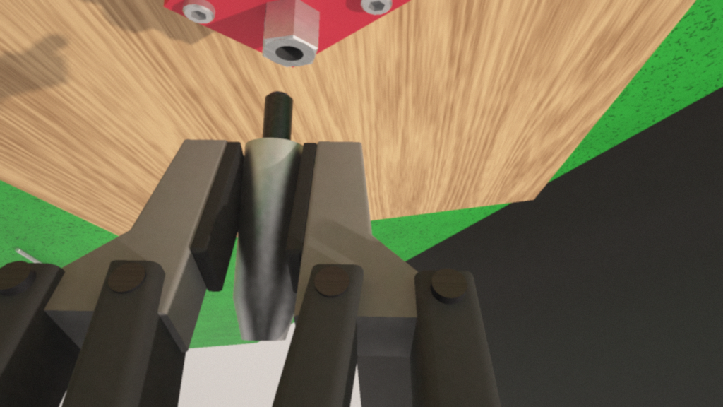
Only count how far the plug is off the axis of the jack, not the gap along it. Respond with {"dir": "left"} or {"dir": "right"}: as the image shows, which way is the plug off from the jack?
{"dir": "left"}
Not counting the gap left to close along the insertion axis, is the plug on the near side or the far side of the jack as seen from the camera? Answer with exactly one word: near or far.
near
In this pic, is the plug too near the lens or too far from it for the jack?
Too near
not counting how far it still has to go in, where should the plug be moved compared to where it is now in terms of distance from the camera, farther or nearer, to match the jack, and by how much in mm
farther, 6.5 mm
